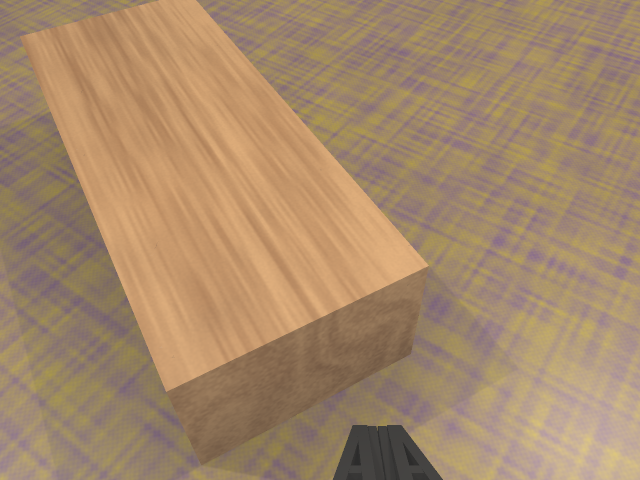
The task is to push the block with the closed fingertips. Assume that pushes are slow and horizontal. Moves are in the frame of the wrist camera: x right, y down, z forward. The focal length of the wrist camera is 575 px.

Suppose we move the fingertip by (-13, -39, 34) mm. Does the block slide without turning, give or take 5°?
No

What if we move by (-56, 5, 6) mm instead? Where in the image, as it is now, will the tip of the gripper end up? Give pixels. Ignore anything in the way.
(130, 450)
